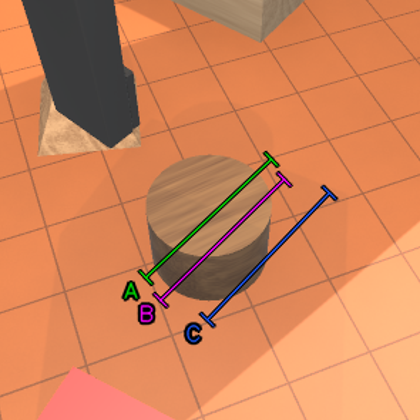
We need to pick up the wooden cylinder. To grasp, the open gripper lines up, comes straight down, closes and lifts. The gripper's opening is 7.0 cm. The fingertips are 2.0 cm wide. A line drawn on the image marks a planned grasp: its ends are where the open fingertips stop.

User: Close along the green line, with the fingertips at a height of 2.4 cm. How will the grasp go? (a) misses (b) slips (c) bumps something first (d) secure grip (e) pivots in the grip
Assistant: d
